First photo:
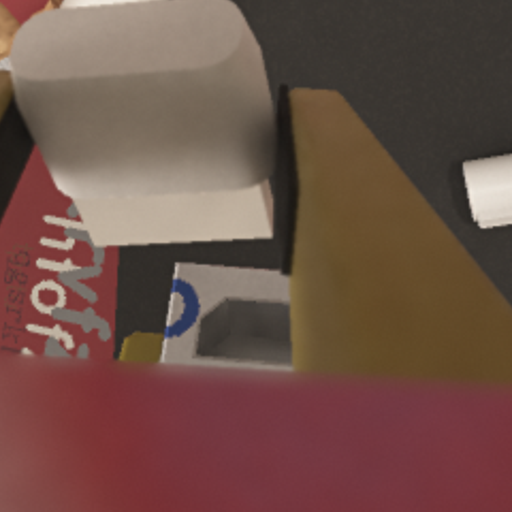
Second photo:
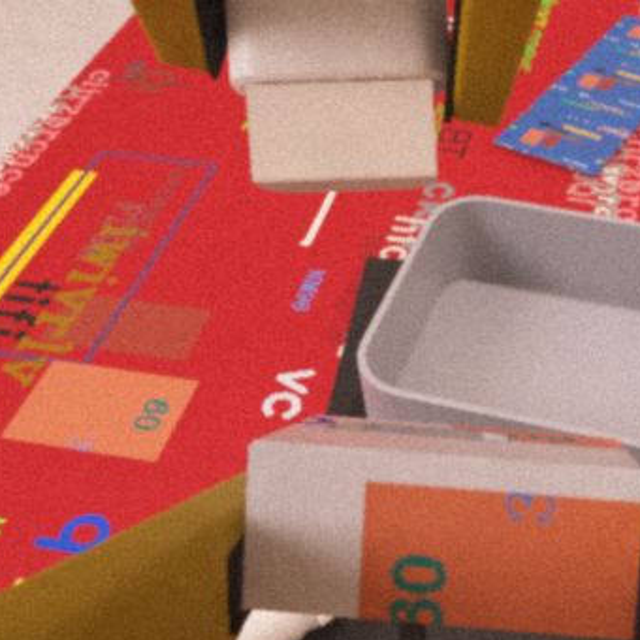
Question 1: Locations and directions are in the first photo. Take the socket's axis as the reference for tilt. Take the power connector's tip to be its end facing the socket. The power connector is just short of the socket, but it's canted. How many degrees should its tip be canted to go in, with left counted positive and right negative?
+6°
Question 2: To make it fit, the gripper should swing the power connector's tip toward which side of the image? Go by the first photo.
Left
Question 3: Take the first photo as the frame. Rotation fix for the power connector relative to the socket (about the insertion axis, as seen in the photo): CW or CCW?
CW
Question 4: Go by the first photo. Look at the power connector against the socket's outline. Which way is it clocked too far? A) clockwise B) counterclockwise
B
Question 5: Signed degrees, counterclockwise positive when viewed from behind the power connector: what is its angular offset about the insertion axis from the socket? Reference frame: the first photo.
+4
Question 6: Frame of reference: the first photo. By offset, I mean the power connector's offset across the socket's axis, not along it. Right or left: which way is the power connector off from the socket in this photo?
It's off to the left.
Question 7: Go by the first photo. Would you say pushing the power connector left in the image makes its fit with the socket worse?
Yes
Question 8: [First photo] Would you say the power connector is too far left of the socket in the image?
Yes
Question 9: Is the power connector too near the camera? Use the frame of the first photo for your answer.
No
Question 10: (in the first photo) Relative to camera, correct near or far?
Near
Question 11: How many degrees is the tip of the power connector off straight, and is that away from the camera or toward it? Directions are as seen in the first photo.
2°, toward the camera
